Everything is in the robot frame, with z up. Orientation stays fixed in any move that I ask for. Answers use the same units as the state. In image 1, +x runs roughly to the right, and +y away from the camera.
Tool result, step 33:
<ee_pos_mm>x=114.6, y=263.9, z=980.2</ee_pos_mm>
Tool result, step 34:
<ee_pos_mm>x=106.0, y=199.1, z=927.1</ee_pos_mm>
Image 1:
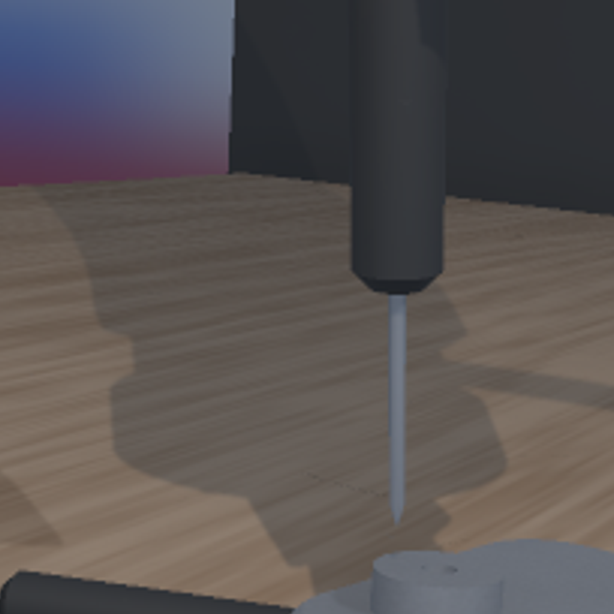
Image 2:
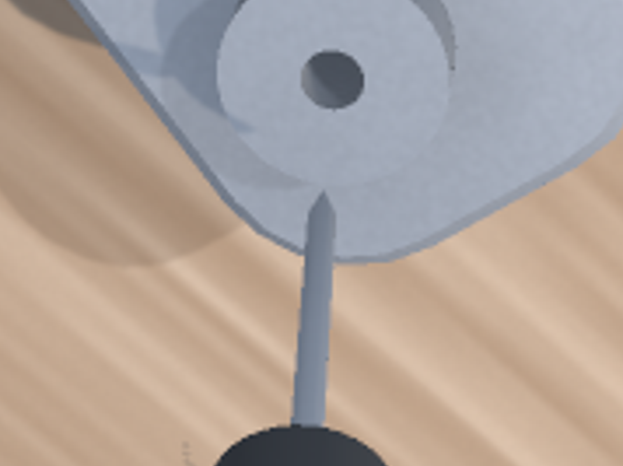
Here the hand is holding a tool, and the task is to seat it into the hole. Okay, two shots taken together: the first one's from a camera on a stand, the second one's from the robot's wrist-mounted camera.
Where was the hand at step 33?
x=114.6, y=263.9, z=980.2
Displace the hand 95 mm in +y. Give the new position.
x=106.0, y=294.1, z=927.1
